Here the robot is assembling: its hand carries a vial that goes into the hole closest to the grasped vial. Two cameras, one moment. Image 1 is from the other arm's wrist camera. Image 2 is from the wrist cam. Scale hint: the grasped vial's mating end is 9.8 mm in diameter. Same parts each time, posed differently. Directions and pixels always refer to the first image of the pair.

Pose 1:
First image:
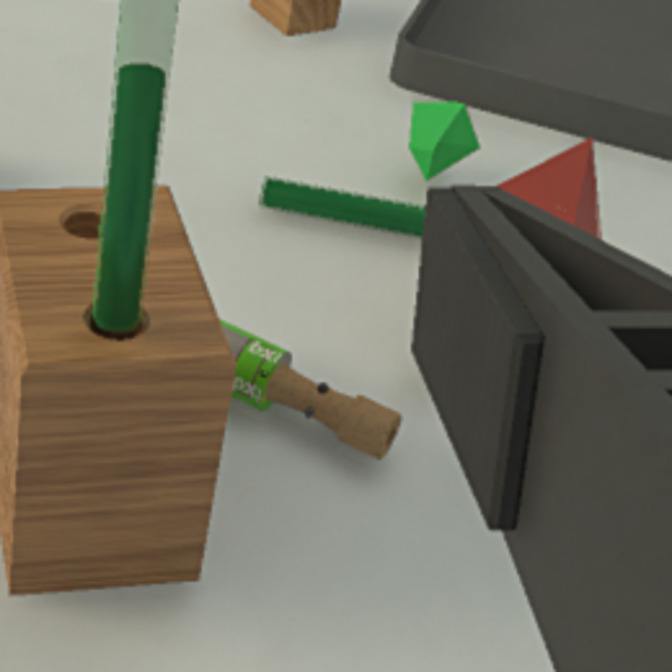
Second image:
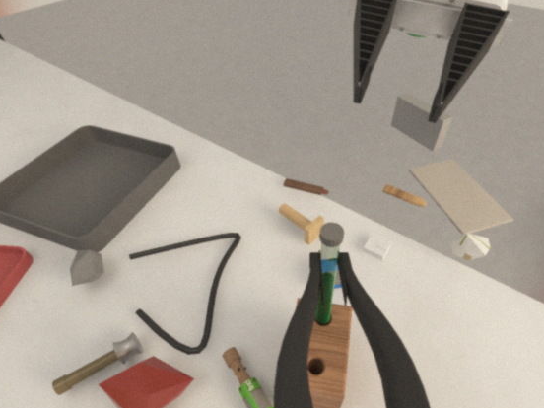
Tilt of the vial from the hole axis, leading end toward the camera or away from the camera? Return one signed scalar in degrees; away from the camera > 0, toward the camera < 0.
0
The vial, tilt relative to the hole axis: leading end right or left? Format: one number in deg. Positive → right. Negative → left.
0
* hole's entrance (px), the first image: [116, 319]
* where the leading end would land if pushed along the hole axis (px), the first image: [116, 319]
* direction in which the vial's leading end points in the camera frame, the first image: [-0.08, 0.81, 0.58]
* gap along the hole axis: 0.2 mm

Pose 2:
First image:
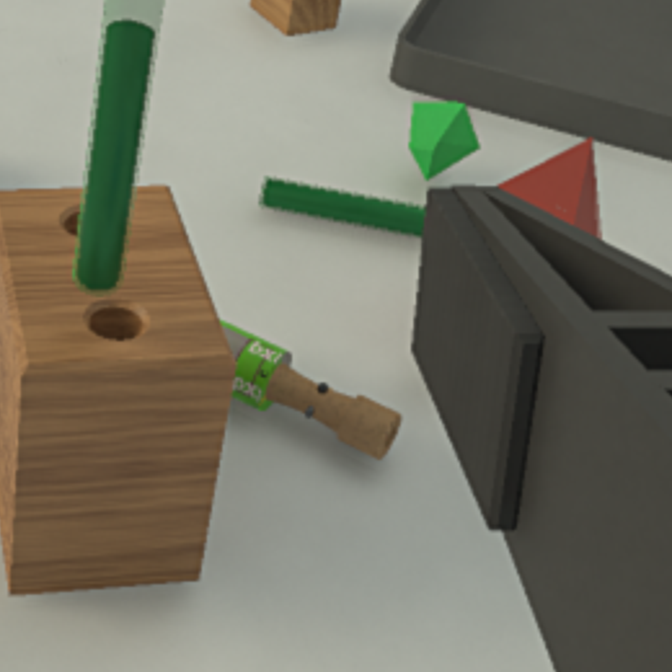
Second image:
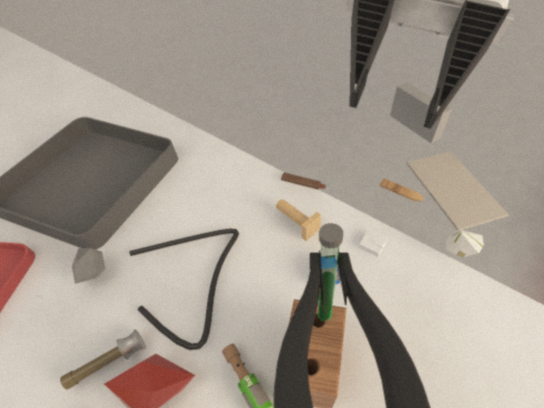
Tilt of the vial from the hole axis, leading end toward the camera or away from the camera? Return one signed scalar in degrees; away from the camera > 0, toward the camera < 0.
2
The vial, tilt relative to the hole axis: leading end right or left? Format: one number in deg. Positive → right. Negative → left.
-2
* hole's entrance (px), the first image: [116, 319]
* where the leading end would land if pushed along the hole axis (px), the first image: [93, 320]
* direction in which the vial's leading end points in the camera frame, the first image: [-0.11, 0.79, 0.60]
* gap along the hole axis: 9.4 mm
